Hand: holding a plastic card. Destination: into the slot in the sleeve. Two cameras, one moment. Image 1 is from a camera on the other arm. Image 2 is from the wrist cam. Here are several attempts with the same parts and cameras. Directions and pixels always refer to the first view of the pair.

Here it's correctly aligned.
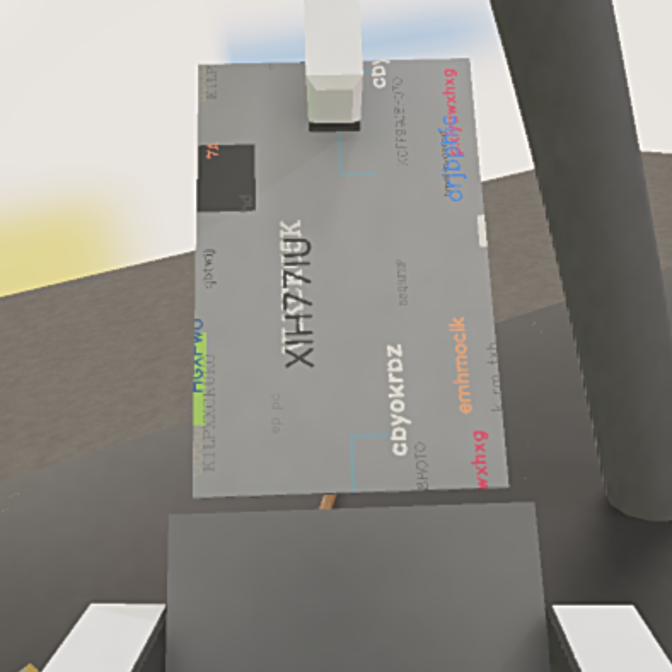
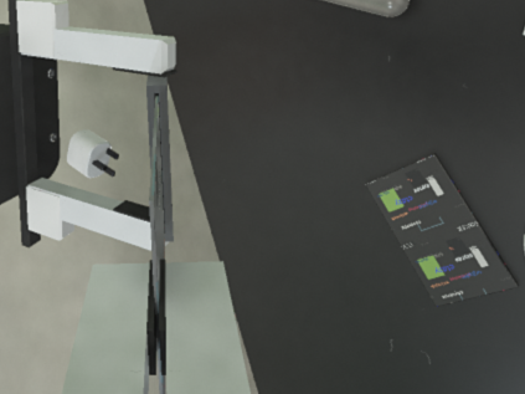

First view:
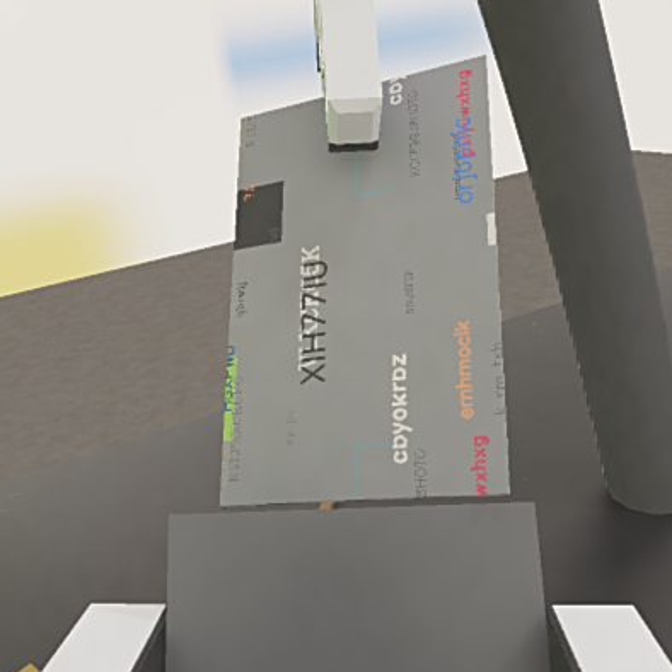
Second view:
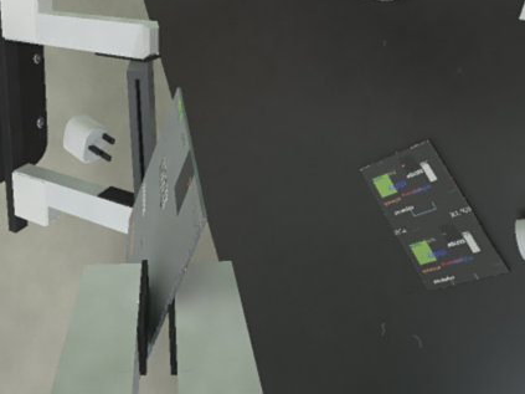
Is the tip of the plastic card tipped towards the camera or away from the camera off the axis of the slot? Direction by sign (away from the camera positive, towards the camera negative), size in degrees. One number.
-2
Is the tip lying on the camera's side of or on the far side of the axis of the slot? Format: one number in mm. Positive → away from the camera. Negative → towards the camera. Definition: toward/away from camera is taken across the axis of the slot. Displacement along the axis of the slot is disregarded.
4.3
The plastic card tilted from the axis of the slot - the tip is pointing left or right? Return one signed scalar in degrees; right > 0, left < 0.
-3
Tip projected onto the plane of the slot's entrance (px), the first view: (354, 512)
